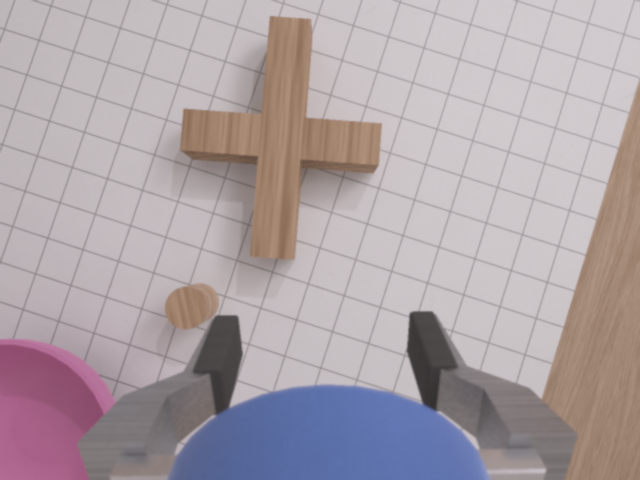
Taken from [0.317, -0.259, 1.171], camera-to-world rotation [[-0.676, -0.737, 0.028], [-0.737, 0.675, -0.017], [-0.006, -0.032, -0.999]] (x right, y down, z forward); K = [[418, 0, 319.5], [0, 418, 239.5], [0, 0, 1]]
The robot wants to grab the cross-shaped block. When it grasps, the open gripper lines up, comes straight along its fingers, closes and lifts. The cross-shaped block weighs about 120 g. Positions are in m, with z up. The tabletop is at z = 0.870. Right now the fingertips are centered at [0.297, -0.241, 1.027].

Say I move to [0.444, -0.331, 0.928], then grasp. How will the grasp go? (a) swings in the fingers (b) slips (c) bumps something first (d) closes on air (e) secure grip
d
